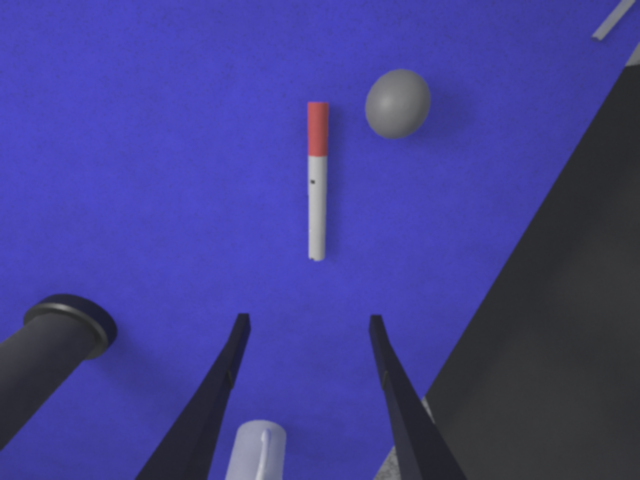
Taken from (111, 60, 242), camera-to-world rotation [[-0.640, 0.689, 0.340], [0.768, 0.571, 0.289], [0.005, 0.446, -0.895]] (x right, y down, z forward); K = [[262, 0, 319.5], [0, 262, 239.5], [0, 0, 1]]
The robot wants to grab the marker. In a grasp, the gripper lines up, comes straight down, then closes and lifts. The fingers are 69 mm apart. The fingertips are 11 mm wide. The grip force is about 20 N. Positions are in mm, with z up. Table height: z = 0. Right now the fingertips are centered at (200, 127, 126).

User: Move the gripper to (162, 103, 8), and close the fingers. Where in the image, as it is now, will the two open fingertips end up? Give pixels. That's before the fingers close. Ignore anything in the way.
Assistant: (281, 190) and (357, 192)

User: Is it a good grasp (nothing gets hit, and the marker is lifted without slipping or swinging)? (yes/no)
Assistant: yes
